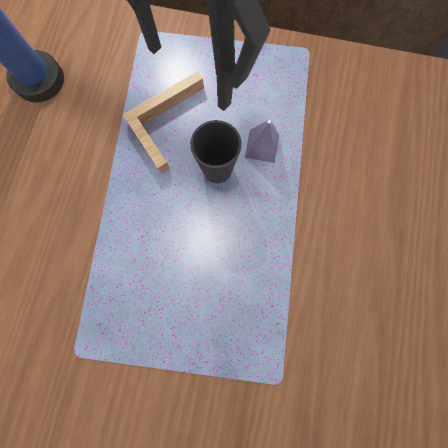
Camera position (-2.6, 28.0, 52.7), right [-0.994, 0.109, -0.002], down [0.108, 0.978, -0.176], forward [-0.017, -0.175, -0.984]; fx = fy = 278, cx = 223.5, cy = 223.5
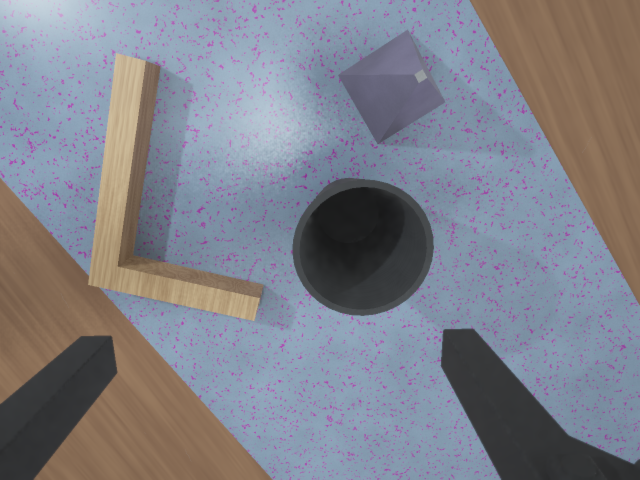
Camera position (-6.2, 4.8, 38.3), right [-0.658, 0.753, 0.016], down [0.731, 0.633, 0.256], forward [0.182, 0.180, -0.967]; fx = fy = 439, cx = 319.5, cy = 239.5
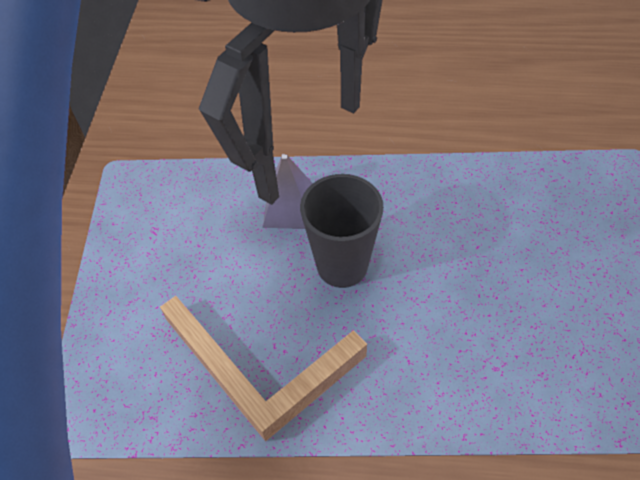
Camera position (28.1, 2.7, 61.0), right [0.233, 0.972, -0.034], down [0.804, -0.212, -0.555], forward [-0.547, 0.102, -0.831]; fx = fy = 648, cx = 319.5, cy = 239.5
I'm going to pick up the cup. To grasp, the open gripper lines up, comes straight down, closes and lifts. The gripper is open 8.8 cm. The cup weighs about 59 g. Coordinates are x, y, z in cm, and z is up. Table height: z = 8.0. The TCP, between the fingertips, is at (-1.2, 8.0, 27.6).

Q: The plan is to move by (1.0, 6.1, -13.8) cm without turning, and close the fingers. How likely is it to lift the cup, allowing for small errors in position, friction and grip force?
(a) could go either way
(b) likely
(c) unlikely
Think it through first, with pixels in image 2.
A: Open fingertips: (289, 309) and (435, 306)
Their height above the table: 5.8 cm
Way in: clear.
Between the pads: nothing. They close 0.6 cm to the side of it.
Answer: c
